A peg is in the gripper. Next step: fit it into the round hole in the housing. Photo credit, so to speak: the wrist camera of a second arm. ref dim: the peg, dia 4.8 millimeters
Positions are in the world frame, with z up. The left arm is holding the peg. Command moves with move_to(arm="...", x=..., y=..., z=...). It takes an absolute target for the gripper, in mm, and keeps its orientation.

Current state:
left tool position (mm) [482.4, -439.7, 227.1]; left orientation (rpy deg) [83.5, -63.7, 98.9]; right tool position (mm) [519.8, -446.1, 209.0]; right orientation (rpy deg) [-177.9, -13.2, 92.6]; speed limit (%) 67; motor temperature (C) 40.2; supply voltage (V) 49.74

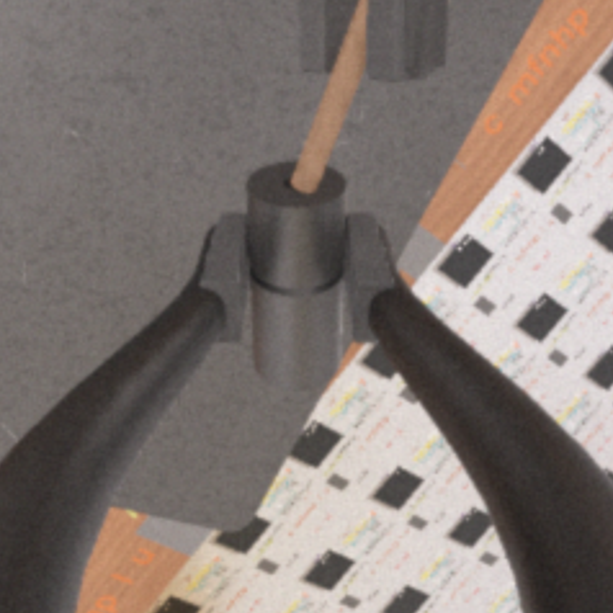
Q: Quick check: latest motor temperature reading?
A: 40.2 C
